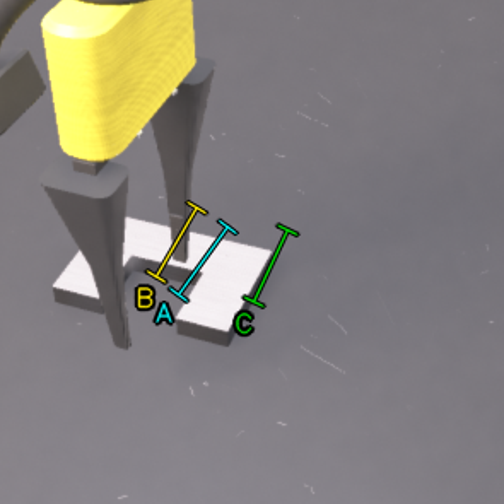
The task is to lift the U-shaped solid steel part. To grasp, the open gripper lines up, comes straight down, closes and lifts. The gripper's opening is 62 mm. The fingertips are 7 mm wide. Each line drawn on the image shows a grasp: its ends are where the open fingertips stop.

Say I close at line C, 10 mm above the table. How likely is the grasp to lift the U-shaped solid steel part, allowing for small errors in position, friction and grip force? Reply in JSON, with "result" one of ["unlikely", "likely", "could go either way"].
{"result": "unlikely"}
